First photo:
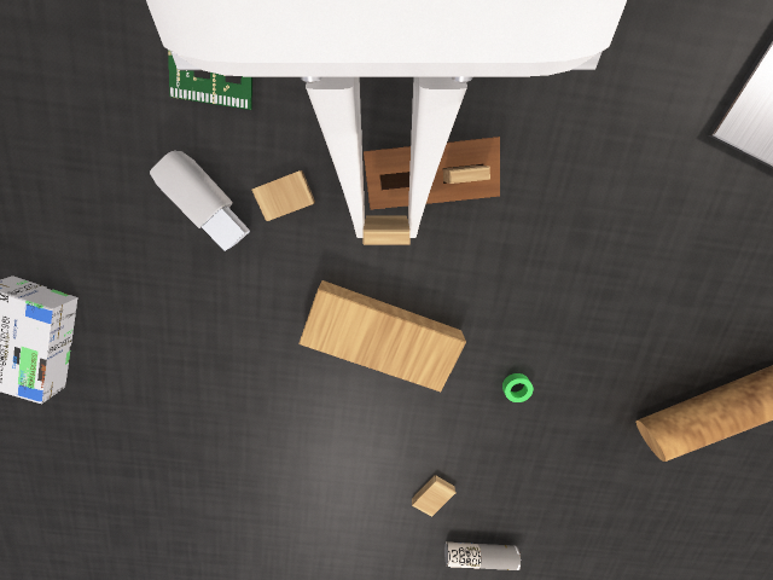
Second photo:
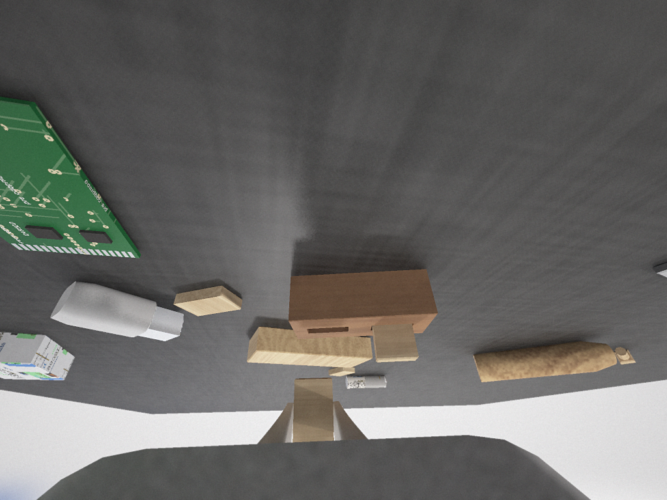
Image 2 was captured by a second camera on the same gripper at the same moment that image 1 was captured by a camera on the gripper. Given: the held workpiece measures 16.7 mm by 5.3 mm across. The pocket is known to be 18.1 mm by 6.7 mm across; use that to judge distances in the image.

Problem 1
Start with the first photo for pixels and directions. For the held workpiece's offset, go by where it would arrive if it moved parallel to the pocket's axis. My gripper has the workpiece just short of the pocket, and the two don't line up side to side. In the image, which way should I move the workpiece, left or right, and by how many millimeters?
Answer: Right, 6 mm

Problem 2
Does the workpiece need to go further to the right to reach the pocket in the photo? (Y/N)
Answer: Y

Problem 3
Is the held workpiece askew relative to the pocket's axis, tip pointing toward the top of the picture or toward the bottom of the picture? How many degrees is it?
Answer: up, 3°

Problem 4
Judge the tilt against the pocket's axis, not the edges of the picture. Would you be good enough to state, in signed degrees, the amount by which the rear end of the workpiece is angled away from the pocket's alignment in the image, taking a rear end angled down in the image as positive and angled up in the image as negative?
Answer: +3°

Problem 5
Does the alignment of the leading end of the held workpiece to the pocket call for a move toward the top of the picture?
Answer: yes

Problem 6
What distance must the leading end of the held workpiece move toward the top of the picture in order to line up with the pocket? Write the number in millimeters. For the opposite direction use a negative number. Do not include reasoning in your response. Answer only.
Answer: 16

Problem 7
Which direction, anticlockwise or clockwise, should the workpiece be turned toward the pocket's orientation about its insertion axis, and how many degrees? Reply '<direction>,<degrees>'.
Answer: anticlockwise,6

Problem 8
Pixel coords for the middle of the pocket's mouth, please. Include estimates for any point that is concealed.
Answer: [400, 180]

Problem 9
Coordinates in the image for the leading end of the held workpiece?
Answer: [386, 221]

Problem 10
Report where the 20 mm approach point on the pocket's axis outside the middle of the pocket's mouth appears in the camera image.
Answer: [402, 183]

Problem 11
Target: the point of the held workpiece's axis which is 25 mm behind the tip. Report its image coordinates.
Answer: [386, 236]

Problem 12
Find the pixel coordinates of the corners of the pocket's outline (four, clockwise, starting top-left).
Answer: [379, 174], [420, 170], [421, 185], [381, 190]

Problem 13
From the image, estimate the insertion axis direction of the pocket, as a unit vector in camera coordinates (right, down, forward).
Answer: [0.00, -0.32, 0.95]

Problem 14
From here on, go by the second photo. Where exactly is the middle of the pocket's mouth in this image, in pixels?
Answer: [327, 330]

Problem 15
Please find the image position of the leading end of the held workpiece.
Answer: [313, 378]

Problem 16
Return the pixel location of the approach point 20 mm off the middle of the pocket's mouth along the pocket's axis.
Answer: [329, 379]

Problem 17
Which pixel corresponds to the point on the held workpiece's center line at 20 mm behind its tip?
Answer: [313, 430]

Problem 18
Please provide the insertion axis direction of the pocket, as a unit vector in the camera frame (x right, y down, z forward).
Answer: [-0.04, -0.84, 0.54]

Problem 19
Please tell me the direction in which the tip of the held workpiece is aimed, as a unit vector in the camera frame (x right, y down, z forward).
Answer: [-0.03, -0.87, 0.49]

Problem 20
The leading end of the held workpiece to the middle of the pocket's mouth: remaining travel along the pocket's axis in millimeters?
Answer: 17 mm

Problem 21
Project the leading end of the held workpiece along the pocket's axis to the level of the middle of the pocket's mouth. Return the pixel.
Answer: [313, 340]

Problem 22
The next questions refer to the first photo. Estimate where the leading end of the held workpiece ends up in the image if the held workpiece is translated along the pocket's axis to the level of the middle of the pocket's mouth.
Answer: [386, 215]

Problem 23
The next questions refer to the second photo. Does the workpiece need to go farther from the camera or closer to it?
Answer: Closer to the camera, by 16 mm.

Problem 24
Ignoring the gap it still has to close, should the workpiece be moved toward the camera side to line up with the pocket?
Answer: Yes
